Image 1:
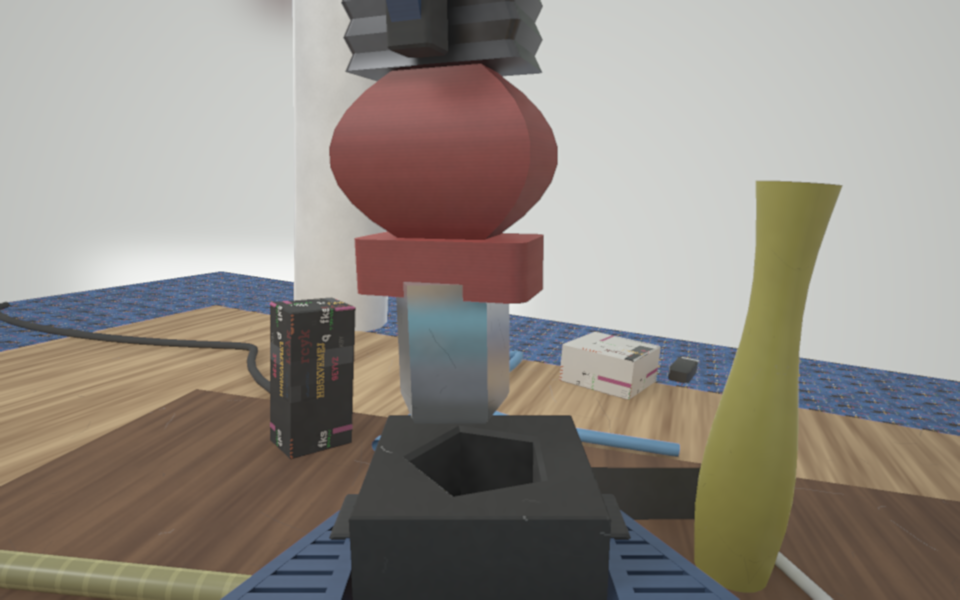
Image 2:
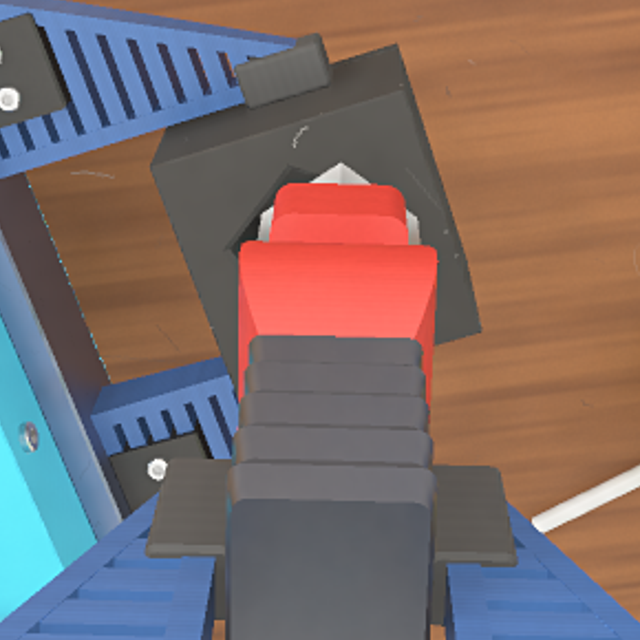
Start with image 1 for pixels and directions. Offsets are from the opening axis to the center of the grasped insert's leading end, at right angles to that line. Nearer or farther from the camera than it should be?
farther

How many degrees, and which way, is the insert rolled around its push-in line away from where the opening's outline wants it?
19.4° clockwise.

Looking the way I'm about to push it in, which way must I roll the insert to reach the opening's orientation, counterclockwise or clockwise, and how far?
Counterclockwise, 19.4°.

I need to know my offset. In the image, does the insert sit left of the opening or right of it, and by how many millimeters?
Left of it, 5.3 mm
